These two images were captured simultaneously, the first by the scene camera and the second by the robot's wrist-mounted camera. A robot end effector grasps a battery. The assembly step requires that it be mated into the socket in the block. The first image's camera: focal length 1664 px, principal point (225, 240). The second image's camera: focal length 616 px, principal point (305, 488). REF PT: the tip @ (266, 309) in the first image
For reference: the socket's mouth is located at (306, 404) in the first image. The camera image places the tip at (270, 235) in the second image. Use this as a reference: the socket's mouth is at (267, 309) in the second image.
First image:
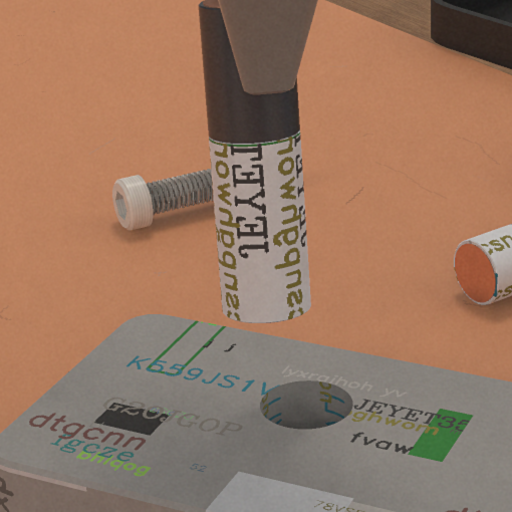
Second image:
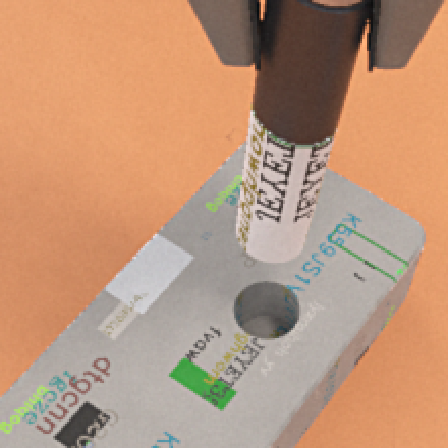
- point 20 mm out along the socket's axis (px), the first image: (302, 296)
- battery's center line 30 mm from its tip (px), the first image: (254, 127)
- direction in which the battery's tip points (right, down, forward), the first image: [0.07, 0.95, 0.30]
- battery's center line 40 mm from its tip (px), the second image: (309, 45)
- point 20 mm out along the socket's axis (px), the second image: (265, 251)
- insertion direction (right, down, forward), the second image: [-0.05, 0.30, 0.95]
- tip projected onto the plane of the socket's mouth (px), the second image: (271, 288)
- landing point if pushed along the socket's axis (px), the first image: (271, 405)
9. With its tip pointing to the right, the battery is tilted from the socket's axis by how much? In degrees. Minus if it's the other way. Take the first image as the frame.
1
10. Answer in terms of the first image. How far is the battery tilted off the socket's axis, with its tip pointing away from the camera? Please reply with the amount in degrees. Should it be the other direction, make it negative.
-8
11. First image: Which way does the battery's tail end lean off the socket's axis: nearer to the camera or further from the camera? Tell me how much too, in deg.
further, 8°
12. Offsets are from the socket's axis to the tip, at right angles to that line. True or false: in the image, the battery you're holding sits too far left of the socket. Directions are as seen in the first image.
True
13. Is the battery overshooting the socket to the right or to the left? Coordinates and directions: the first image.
left
